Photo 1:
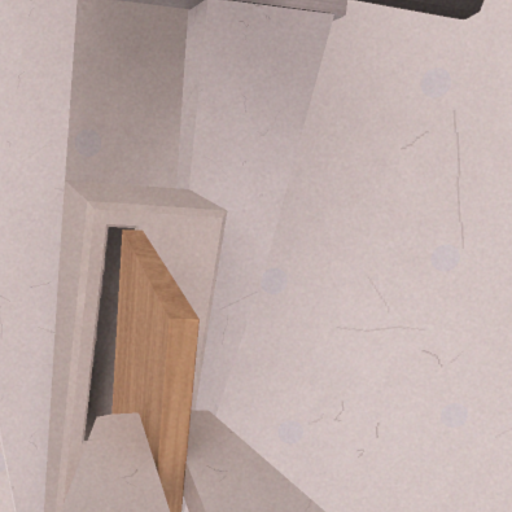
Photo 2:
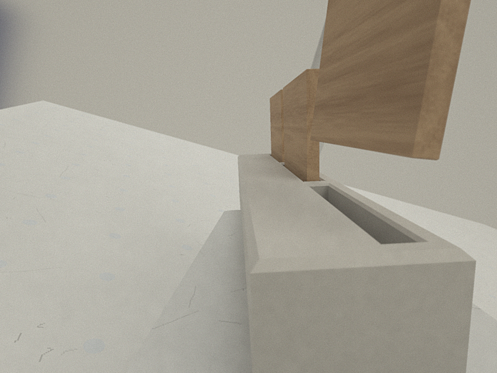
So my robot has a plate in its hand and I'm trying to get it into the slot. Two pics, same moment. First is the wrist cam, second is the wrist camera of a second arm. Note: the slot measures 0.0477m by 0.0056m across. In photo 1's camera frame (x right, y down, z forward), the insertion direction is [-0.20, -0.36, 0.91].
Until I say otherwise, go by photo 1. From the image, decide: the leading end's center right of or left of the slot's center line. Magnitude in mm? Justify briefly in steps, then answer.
Leading end at (125, 346), slot at (109, 339)
Gap along the axis ≈ 12.2 mm
Pushed straight in, it lands at (111, 325)
Its miss has a component of 1.9 px right
Scale that way ≈ 4.66 px/mm
Offset = 1.9 / 4.66 = 0.4 mm
Answer: right, 0.4 mm

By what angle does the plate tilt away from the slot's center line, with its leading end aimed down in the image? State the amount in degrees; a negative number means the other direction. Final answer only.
+1

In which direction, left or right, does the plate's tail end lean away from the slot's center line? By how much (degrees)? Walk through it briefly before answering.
Leading end at (125, 346)
50 mm back along its center line: (165, 468)
If it were straight, that would be at (212, 470)
The difference has a component of 46.3 px left
At about 6.92 px/mm, that's 46.3 / 6.92 = 6.7 mm
Its tail end leans asin(6.7 / 50) = 8° that way, so its leading end points right
Answer: left, 8°

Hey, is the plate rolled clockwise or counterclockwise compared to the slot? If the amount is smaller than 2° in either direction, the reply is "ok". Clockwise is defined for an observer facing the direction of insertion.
counterclockwise

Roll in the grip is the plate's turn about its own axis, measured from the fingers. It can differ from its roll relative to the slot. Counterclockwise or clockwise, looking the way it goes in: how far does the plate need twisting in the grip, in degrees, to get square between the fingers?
counterclockwise, 4 degrees

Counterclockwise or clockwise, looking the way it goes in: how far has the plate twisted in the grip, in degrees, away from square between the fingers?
clockwise, 4 degrees
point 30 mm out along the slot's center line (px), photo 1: (147, 397)
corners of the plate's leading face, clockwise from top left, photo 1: (122, 229), (142, 230), (128, 451), (109, 451)
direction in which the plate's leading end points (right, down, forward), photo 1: [-0.07, -0.35, 0.94]
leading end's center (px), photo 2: (352, 146)
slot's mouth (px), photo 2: (346, 203)
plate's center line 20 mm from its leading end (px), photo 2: (368, 40)
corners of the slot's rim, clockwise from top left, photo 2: (308, 184), (328, 183), (421, 240), (383, 242)
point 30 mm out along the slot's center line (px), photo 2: (348, 55)
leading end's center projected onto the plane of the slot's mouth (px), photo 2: (351, 206)
